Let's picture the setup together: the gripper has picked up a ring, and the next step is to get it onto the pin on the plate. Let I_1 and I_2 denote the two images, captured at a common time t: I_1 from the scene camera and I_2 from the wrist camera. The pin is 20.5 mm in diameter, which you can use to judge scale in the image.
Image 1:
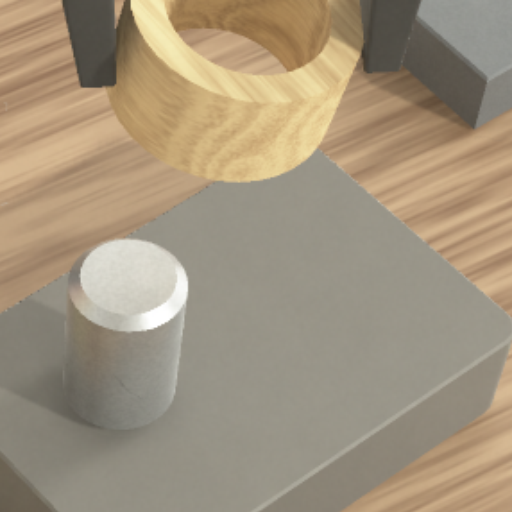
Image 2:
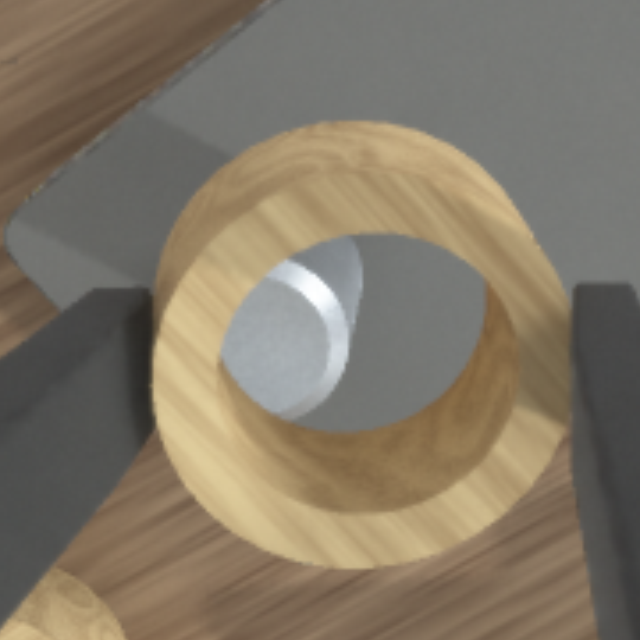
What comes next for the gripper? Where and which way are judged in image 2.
Tilt the ring's rear end 9.4 degrees left, pivoting on its leading end. Move the ring 8.1 mm left and 16.8 mm away from the camera. Then guide it straight on.
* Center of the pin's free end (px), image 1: [128, 276]
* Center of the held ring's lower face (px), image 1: [217, 91]
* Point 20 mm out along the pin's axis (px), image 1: [135, 196]
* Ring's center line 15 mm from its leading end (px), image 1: [241, 26]
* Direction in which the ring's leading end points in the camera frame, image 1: [-0.14, 0.45, 0.88]
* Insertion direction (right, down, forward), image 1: [0.02, 0.51, 0.86]
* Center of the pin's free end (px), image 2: [256, 346]
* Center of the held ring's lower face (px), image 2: [350, 305]
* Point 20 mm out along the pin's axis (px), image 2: [235, 405]
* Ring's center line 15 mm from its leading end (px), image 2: [366, 360]
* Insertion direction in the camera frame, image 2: [-0.09, -0.24, 0.97]
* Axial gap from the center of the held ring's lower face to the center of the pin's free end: 30.1 mm
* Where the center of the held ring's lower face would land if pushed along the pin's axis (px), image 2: [367, 230]
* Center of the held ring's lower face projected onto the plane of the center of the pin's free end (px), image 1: [201, 216]

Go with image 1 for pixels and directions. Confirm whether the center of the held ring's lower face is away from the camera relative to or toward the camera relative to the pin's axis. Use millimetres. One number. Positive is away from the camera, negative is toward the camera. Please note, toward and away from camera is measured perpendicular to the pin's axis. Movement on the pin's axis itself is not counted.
+14.9

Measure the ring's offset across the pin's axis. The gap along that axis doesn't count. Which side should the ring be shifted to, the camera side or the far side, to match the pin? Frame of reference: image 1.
The camera side, 14.9 mm.

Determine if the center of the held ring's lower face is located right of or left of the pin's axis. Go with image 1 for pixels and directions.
Right

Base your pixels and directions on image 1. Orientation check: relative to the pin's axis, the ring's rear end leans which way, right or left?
Right

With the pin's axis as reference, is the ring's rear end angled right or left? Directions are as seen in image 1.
Right
